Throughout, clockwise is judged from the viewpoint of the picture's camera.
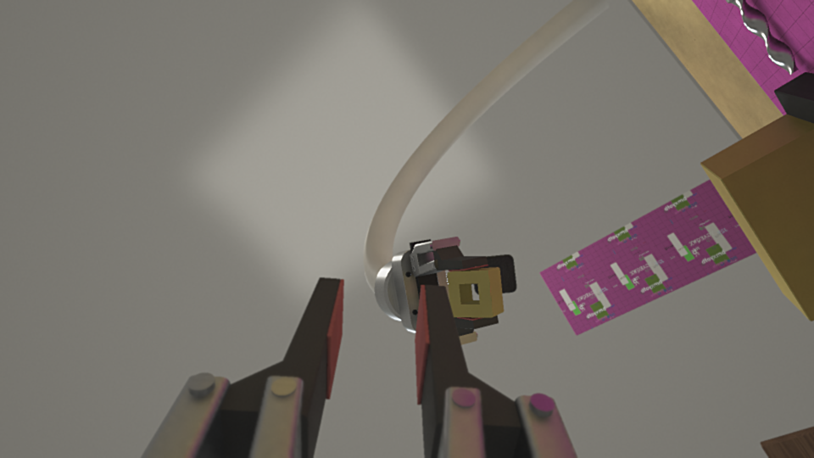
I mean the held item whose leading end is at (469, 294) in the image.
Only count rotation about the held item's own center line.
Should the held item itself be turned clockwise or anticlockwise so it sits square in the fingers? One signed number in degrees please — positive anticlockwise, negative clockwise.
+5
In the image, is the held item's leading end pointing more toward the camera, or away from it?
Toward
